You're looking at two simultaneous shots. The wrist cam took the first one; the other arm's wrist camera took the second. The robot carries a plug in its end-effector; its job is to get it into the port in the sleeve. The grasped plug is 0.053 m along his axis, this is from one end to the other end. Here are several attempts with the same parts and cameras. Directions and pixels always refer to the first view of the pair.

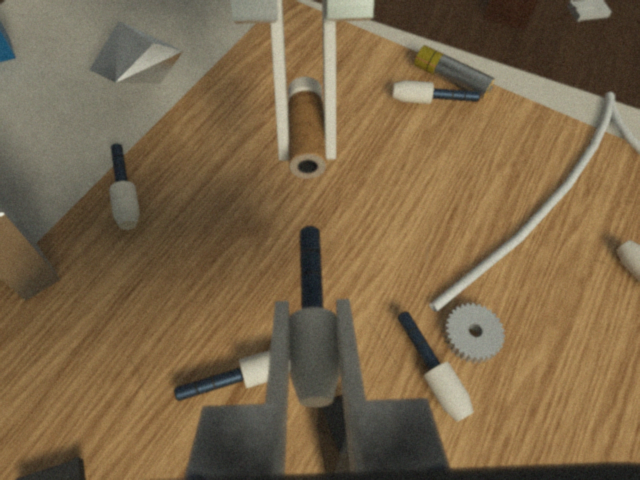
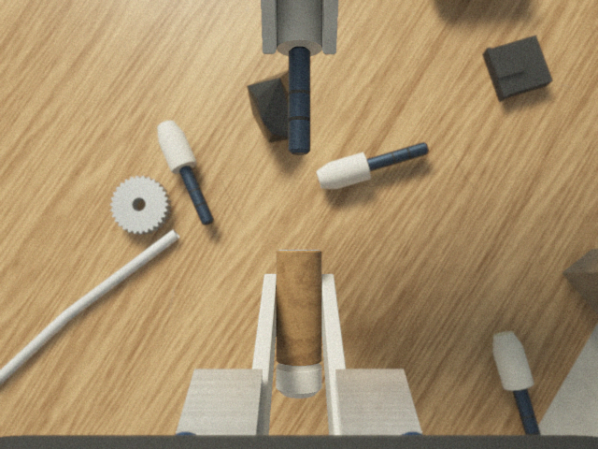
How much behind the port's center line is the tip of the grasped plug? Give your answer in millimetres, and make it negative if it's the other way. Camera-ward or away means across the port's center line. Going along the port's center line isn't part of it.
-1.7
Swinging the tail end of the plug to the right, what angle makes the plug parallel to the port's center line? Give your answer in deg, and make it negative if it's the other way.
0
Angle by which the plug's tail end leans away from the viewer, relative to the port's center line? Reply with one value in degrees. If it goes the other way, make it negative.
0
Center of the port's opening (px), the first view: (307, 166)
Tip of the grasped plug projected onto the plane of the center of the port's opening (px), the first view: (307, 163)

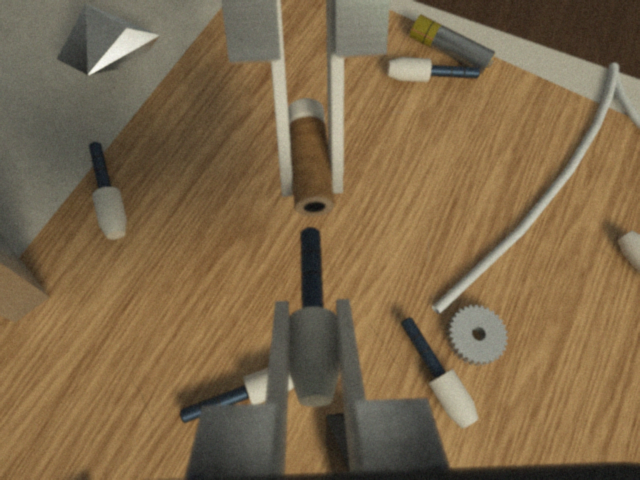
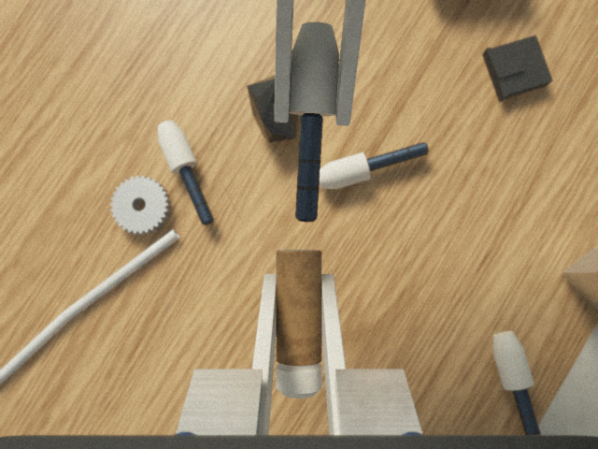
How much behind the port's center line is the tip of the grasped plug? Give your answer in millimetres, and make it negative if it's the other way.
0.0
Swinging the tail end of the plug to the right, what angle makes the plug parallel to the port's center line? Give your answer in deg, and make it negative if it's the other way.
3
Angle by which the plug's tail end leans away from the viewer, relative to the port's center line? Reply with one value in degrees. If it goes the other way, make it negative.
-10
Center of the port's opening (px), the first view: (314, 207)
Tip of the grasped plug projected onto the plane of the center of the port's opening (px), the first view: (308, 207)

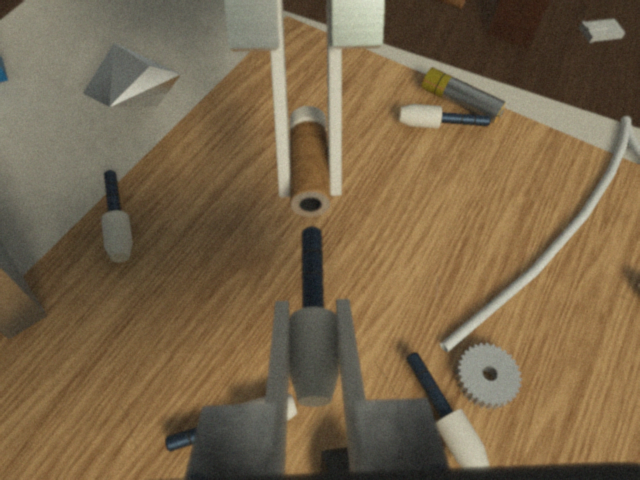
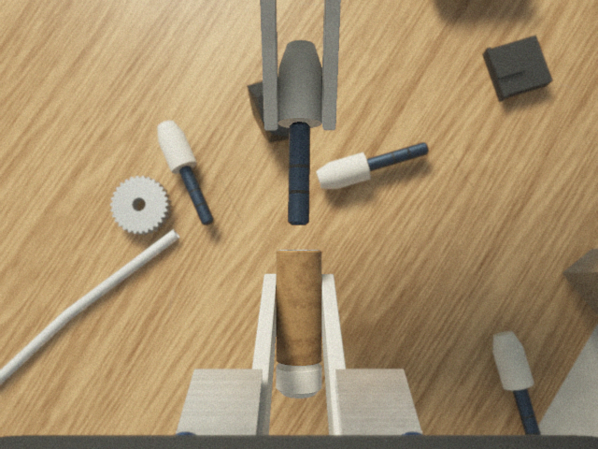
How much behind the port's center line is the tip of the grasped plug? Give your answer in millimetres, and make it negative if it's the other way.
3.7
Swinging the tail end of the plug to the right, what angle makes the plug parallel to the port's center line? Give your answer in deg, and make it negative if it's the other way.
1
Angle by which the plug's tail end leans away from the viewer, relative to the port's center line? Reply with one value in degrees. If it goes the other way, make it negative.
1
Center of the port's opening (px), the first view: (310, 204)
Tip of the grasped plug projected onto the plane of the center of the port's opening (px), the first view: (311, 211)
